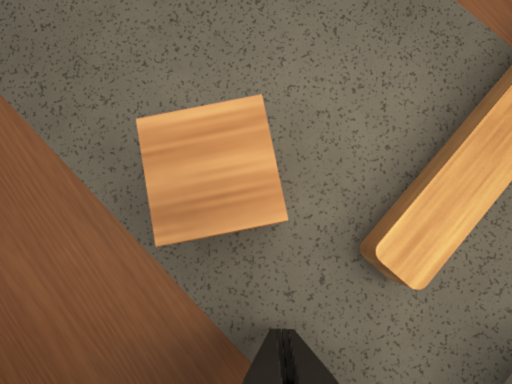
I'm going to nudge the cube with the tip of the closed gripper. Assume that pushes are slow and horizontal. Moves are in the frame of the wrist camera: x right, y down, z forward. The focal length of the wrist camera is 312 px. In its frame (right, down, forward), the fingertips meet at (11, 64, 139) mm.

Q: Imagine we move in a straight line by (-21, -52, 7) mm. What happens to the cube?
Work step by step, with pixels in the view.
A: The push goes from (281, 334) to (235, 217).
In the view, it goes mostly up.
The center of mass is at (219, 179). Projected to the push's height, it's at (222, 183).
The push's line passes through the center of mass.
Pushing up, through the center of mass, slides it with almost no turn.
Answer: It slides along with almost no turn.

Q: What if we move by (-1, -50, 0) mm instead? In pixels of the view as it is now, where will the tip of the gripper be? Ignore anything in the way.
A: (278, 222)

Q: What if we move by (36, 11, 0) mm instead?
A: (363, 359)
